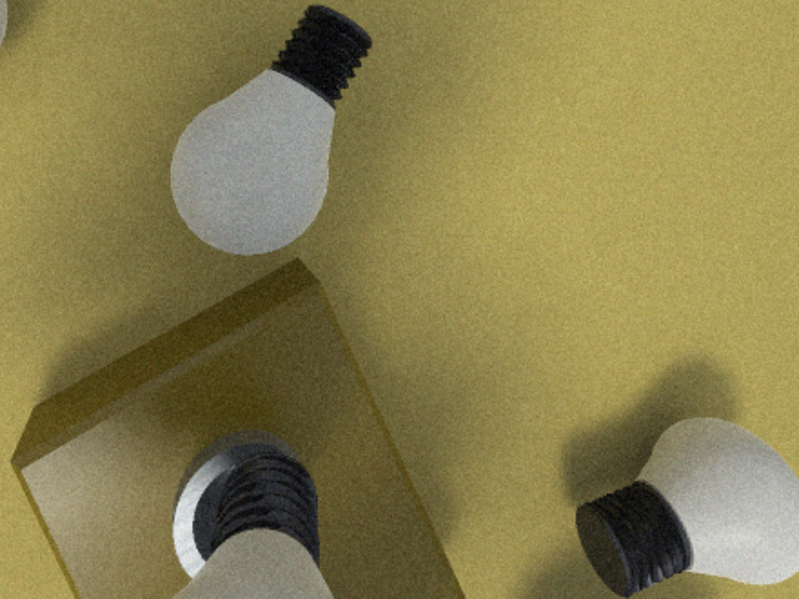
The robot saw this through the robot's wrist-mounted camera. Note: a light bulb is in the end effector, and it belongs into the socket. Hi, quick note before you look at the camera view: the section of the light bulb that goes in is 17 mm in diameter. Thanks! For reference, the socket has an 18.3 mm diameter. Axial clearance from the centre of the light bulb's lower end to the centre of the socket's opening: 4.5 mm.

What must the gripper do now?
Swing the light bulb's rear end 15° right, pivoting on its leading end. Move the light bulb 4.8 mm left and 4.5 mm away from the camera. Then slide it straight in.
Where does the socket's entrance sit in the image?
[245, 517]
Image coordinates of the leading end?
[269, 497]
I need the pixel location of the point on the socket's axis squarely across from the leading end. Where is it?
[248, 535]
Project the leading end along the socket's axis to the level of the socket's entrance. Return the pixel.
[265, 481]
